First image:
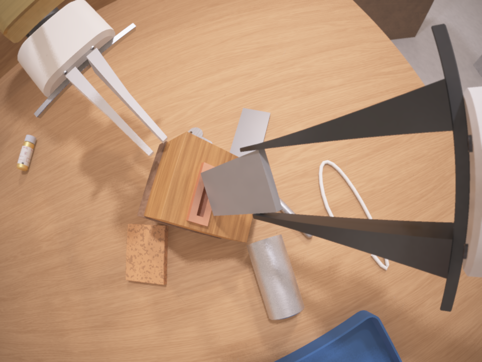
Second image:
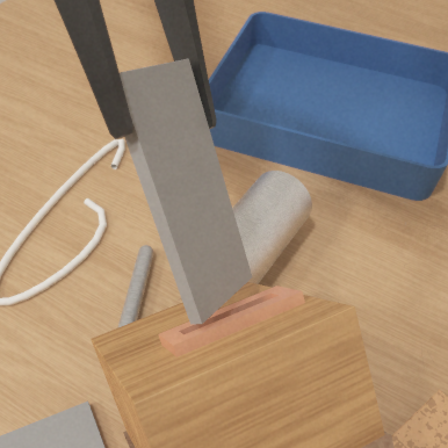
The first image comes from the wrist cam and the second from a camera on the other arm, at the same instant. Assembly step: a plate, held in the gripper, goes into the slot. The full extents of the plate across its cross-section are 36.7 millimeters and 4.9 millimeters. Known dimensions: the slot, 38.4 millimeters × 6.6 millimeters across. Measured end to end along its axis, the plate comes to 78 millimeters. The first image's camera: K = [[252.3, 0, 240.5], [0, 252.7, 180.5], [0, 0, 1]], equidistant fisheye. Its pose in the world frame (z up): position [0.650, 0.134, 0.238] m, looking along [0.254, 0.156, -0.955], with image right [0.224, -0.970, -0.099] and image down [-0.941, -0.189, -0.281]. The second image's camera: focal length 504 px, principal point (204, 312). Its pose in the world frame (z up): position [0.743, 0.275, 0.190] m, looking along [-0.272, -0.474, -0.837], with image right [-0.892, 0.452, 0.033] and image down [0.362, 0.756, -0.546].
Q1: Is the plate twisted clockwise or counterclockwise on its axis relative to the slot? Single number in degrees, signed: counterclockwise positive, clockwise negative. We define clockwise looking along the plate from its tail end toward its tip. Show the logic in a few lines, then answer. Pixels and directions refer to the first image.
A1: Across its tip, its midline runs from (202, 172) to (216, 214)
Matched to the slot, that would run from (214, 173) to (204, 215)
So it's rolled about 34° counterclockwise
Final answer: 34
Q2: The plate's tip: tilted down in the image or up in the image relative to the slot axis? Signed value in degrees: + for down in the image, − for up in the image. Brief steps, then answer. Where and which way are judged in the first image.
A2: Tip at (209, 193)
50 mm back along its center line: (242, 186)
If it were straight, that would be at (248, 191)
The difference has a component of 5.8 px up in the image
At about 1.52 px/mm, that's 5.8 / 1.52 = 3.8 mm
Its tail end leans asin(3.8 / 50) = 4° that way, so its tip points down in the image
Final answer: 4
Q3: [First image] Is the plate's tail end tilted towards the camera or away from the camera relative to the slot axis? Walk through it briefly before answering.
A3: If it were straight, the plate would be seen about 31° from end-on
It's seen about 27° from end-on
Its tail end leans 31 - 27 = 4° towards the camera, so its tip points away from the camera
Final answer: Towards
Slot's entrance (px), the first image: (205, 194)
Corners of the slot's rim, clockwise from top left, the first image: (208, 171), (214, 174), (203, 217), (196, 215)
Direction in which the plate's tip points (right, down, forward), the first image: [-0.54, 0.14, 0.83]
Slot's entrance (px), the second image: (229, 312)
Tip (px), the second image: (223, 299)
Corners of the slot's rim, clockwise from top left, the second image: (178, 331), (270, 293), (279, 295), (184, 334)
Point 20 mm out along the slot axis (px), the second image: (213, 260)
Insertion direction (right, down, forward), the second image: [0.29, 0.92, 0.26]
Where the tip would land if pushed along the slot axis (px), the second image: (227, 313)
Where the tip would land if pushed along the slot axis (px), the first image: (206, 193)
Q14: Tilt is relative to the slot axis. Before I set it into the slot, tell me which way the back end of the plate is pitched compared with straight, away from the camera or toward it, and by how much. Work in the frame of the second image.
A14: Toward the camera by 6°
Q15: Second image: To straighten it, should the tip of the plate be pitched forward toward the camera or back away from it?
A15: The tip should be pitched forward toward the camera.
